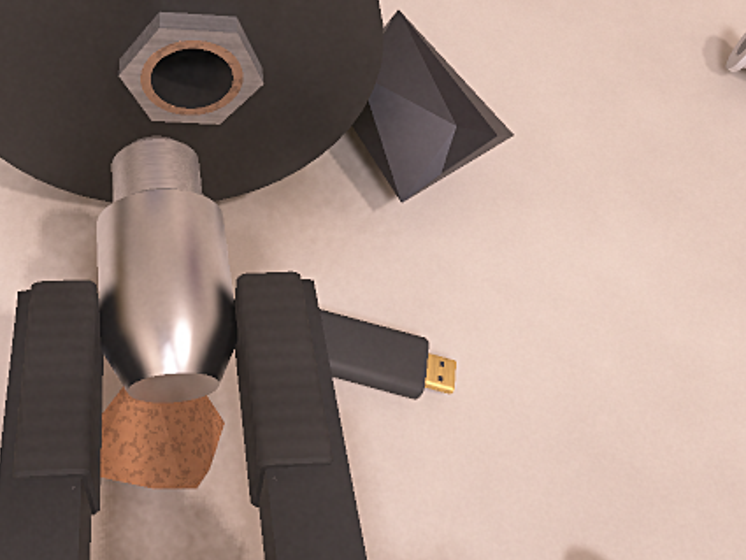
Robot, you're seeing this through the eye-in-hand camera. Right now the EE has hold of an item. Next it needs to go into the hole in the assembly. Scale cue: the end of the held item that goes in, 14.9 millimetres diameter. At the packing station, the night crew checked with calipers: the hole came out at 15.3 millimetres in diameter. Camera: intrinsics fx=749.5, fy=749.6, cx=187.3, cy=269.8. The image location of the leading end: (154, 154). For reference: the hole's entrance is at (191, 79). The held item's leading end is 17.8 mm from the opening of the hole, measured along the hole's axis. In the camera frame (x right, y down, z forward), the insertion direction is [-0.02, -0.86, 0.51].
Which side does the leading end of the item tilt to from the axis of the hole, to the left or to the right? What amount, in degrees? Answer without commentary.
Left, 4 degrees

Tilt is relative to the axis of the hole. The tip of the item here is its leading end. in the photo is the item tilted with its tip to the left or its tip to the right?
left

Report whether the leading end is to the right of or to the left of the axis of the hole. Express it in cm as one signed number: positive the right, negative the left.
-0.7

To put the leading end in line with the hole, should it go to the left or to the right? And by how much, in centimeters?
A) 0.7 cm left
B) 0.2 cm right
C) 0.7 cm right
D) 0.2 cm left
C

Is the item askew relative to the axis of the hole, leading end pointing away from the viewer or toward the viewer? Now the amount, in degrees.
Toward, 4 degrees

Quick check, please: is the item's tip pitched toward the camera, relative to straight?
Yes
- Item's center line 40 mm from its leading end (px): (172, 375)
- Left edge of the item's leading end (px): (124, 156)
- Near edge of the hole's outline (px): (192, 48)
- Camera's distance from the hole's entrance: 14.3 cm
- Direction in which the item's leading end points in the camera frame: [-0.09, -0.89, 0.45]
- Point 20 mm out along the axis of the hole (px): (194, 165)
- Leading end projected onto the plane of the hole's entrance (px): (154, 79)
